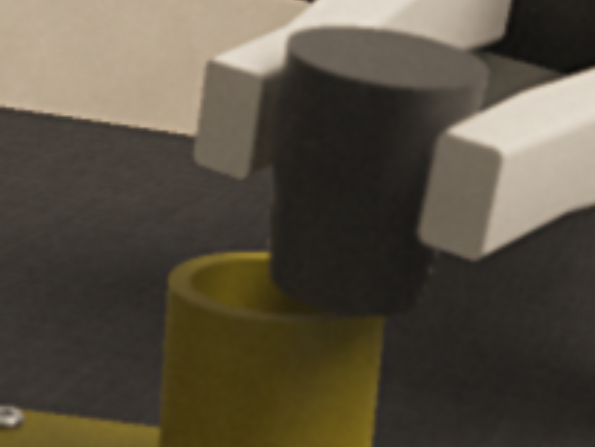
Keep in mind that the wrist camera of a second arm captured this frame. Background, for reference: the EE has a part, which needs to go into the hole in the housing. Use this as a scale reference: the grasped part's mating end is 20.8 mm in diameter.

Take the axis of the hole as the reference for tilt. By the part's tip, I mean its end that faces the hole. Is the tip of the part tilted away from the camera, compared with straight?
Yes
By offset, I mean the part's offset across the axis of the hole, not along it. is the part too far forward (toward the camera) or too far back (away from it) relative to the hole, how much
too far forward, 8.3 mm
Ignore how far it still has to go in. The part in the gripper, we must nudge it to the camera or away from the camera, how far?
Away from the camera, 8.3 mm.
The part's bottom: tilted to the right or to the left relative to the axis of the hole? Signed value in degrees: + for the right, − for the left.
-4
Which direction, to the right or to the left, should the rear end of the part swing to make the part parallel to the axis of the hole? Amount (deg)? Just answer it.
4° left
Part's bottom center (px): (345, 281)
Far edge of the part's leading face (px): (347, 250)
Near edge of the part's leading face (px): (343, 314)
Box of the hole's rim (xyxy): [190, 258, 364, 314]
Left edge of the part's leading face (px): (268, 268)
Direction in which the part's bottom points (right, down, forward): [-0.12, 0.90, 0.41]
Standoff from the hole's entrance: 4.0 mm
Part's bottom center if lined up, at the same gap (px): (279, 253)
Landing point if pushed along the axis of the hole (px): (342, 313)
